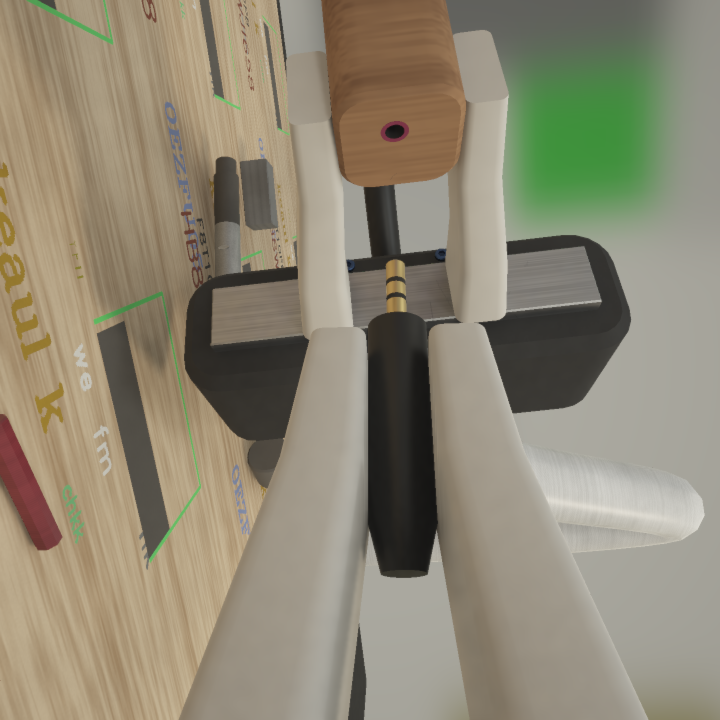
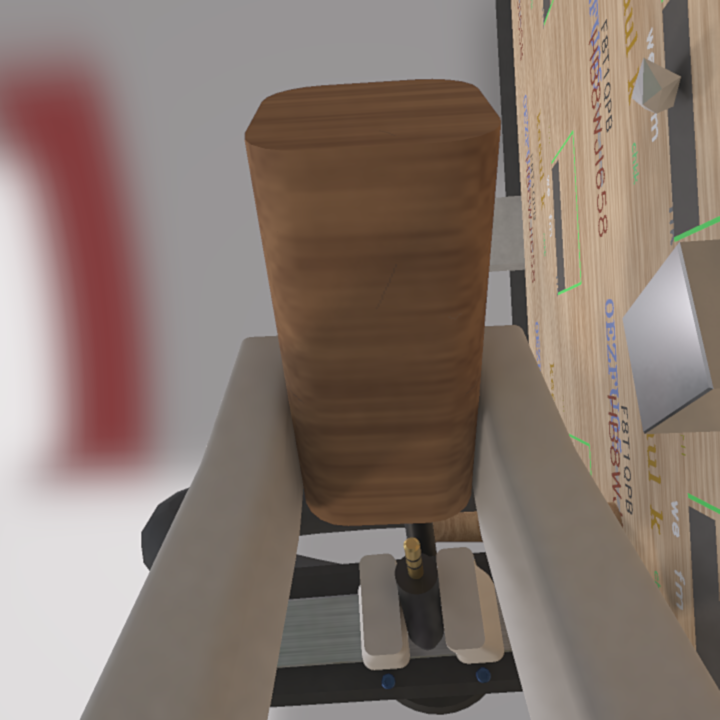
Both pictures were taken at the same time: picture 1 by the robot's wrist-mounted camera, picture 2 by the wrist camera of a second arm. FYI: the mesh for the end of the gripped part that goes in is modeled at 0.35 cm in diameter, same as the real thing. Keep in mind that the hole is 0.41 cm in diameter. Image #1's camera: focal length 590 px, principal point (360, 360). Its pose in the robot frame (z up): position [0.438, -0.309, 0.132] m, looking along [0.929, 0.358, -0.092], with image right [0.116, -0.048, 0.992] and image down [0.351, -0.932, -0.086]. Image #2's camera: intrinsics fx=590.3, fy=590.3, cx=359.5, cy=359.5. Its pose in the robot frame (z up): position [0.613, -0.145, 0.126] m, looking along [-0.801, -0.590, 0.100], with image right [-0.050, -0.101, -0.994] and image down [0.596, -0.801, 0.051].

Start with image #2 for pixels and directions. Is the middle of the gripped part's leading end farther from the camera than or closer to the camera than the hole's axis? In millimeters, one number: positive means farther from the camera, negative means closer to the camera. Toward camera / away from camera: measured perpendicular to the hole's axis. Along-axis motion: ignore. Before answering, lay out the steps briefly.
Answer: Leading end at (411, 543), hole at (391, 444)
Gap along the axis ≈ 32.6 mm
Pushed straight in, it lands at (410, 434)
Its miss has a component of 9.9 px farther from the camera
Scale that way ≈ 3.86 px/mm
Offset = 9.9 / 3.86 = 2.6 mm
So: 2.6
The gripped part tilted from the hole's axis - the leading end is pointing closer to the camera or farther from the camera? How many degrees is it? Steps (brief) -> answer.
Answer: Leading end at (411, 543)
50 mm back along its center line: (426, 631)
If it were straight, that would be at (412, 659)
The difference has a component of 26.5 px farther from the camera
At about 3.63 px/mm, that's 26.5 / 3.63 = 7.3 mm
Its rear end leans asin(7.3 / 50) = 8° that way, so its leading end points closer to the camera
So: Closer, 8°
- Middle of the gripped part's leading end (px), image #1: (395, 263)
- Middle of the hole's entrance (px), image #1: (394, 131)
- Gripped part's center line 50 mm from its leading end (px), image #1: (403, 540)
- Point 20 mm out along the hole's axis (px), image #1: (406, 212)
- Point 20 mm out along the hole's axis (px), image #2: (393, 515)
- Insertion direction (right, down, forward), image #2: [-0.06, -0.80, -0.59]
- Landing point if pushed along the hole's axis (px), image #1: (377, 125)
